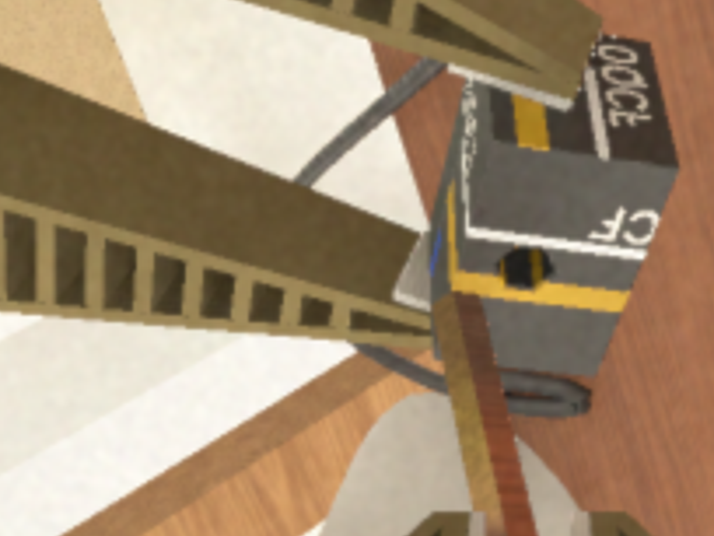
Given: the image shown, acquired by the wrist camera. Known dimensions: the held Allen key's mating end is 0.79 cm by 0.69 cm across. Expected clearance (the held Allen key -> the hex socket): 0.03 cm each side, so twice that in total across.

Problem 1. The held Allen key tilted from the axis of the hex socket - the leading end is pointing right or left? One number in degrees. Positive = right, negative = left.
-7
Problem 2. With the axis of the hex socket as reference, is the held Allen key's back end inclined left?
no
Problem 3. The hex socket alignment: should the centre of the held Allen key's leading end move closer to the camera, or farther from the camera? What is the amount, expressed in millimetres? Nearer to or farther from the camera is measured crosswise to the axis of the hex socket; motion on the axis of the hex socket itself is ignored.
2 mm closer
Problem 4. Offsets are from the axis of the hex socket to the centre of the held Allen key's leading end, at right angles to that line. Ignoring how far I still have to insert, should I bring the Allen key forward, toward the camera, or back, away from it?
I should bring it forward.
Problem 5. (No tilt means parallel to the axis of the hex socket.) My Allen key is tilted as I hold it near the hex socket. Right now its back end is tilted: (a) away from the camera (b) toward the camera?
a
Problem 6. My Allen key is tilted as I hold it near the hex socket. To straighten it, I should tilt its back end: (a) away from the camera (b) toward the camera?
b
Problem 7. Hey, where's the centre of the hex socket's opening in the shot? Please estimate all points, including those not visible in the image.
[525, 269]
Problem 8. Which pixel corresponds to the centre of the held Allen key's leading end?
[457, 306]
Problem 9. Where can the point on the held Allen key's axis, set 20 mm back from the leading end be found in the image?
[482, 418]
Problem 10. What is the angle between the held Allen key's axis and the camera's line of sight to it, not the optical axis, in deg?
47
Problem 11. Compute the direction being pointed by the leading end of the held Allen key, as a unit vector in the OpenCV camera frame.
[-0.23, -0.70, 0.67]
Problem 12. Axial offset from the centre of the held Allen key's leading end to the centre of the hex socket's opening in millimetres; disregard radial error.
4 mm
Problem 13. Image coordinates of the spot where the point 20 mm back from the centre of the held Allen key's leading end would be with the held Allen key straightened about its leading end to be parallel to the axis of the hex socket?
[462, 417]
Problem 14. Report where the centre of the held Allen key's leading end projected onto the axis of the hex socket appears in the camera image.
[527, 290]
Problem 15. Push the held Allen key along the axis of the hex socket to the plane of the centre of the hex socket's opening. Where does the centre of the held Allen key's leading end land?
[456, 285]
